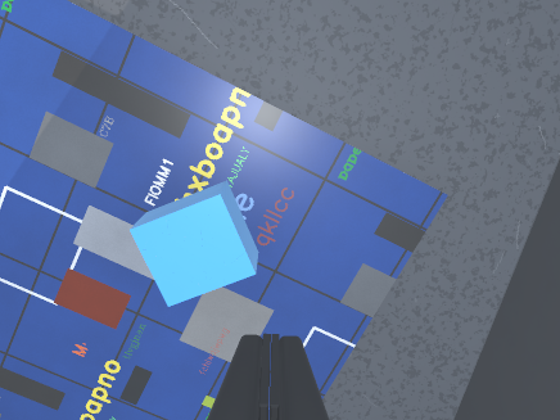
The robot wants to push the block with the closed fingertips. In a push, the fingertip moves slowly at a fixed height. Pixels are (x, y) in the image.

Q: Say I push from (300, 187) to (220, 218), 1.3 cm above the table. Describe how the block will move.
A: It slides, and turns counterclockwise by about 10° (seen from above).
